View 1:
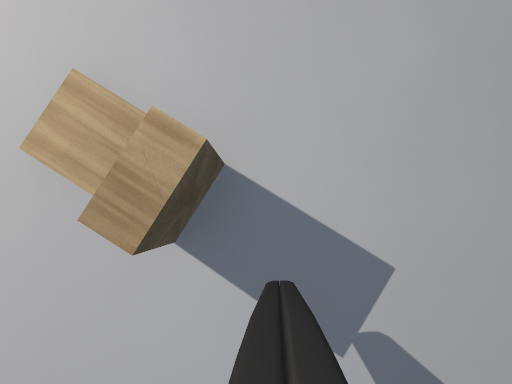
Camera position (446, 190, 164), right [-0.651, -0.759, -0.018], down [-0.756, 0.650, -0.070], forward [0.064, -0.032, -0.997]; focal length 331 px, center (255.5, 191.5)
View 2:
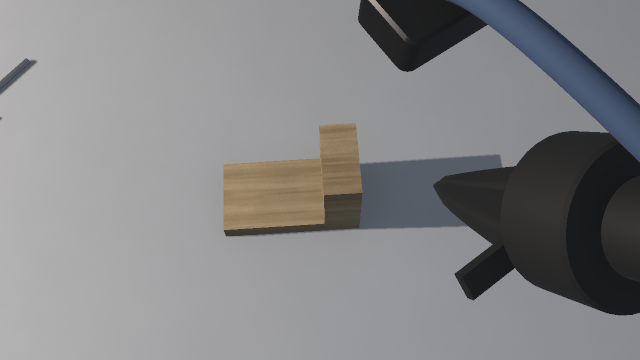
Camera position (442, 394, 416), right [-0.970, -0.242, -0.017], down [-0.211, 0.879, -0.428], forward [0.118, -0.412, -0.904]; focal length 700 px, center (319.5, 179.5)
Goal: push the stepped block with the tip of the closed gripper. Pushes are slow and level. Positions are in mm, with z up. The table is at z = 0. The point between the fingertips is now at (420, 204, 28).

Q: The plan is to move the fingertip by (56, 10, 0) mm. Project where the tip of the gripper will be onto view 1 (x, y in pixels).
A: (171, 198)

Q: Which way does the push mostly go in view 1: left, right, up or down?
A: left

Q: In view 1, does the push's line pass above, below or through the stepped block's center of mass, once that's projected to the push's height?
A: Through it

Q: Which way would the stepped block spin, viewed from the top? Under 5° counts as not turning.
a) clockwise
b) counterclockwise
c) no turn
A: c

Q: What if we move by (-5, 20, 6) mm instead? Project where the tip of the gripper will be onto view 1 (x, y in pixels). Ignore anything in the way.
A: (250, 334)
